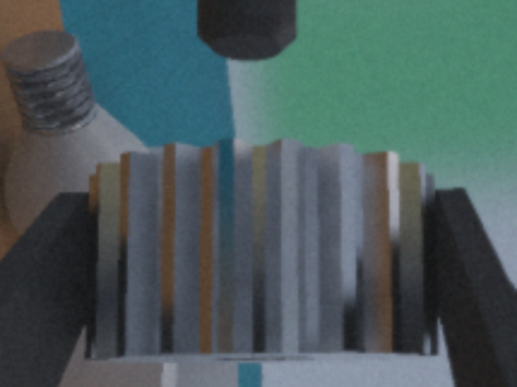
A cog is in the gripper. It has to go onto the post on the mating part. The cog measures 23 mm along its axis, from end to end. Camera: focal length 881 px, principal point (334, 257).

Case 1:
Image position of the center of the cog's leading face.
(264, 184)
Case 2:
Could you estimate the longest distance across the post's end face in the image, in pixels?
70
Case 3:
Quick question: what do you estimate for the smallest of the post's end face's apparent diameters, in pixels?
26
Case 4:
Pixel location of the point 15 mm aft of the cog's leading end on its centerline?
(265, 295)
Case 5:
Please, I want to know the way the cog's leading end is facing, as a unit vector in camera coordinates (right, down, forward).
[-0.01, -0.99, 0.14]
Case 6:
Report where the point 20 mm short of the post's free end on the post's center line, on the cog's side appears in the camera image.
(246, 193)
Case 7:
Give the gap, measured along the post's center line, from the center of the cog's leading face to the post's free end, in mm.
18.3
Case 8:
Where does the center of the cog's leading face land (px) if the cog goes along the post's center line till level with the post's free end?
(264, 54)
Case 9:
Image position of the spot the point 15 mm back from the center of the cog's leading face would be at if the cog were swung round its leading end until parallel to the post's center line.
(265, 295)
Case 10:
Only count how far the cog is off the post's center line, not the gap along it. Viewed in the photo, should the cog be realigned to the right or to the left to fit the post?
Left
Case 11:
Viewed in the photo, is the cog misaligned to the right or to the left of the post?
Right
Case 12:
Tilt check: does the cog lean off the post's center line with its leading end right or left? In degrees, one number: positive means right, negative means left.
0
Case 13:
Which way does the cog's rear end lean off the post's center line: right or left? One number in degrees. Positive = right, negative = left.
0
